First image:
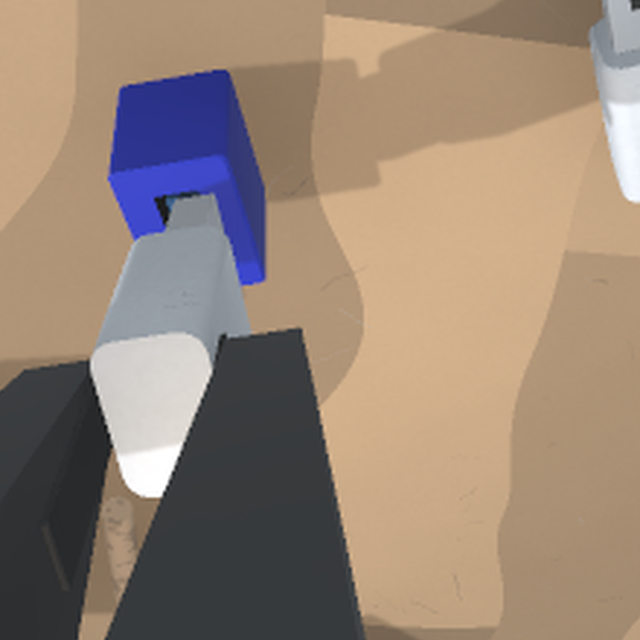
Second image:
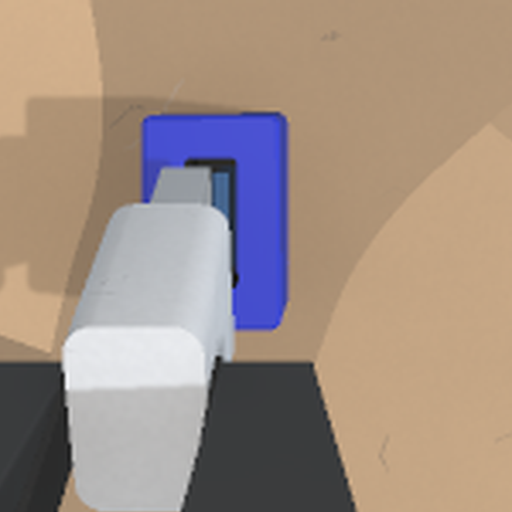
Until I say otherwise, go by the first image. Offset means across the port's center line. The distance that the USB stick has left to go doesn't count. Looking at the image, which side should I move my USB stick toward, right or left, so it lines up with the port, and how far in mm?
Left, 1.8 mm
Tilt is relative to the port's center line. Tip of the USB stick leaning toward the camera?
No
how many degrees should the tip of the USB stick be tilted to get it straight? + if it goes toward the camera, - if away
+19.6°
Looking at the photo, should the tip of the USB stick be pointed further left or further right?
It should be pointed further left.
